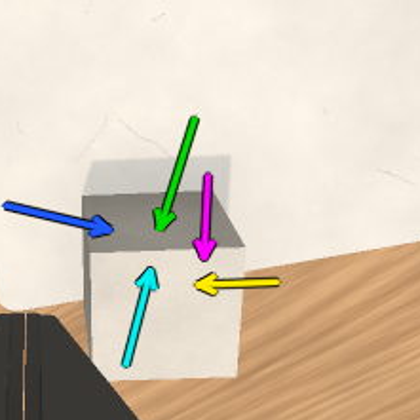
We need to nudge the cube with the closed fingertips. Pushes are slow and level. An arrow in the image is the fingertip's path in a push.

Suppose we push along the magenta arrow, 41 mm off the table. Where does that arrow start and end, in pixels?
From (208, 175) to (204, 257)

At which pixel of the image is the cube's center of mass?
(155, 281)

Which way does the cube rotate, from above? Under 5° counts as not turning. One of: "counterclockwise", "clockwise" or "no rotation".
clockwise
